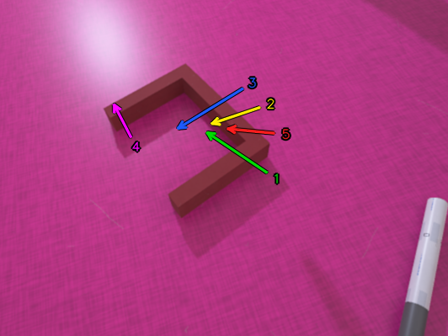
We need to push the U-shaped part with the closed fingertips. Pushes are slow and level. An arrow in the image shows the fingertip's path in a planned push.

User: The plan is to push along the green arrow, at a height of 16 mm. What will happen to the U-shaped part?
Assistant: It slides along with almost no turn.
